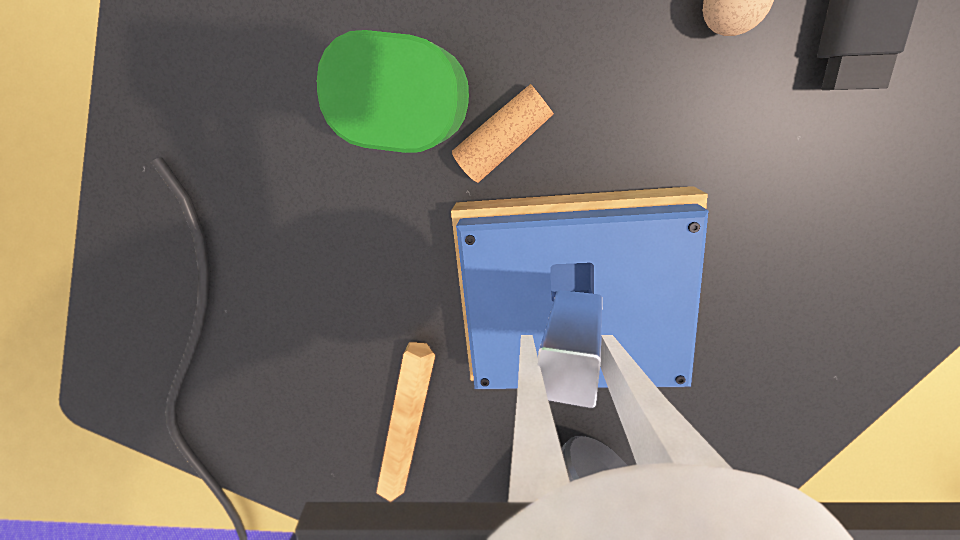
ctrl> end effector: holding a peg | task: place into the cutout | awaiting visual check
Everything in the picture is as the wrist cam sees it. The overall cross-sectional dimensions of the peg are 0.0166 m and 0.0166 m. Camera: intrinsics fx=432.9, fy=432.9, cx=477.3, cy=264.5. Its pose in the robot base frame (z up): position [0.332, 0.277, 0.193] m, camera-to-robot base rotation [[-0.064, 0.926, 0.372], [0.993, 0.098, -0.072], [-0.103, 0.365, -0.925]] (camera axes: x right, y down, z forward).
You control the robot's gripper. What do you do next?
Tilt the peg's tail end 9° to the right and 6° away from the viewer, pivoting on its tip. Roll it 5° anticlockwise, as seen from its tail end. Move the peg 0.7 mm to the right and 3.4 mm toward the viewer. Then push it straight in.
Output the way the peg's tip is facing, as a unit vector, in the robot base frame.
[0.04, 0.18, -0.98]
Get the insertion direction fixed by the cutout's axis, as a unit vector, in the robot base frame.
[0.00, 0.00, -1.00]
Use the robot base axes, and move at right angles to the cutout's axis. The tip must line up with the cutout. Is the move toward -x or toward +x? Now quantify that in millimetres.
-x, 3.4 mm
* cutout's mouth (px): (572, 283)
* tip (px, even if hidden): (577, 312)
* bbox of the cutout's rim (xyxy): [550, 262, 594, 303]
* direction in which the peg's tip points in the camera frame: [0.27, -0.30, 0.91]
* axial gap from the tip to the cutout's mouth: 19.1 mm
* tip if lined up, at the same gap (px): (577, 304)
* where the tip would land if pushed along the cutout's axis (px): (572, 290)
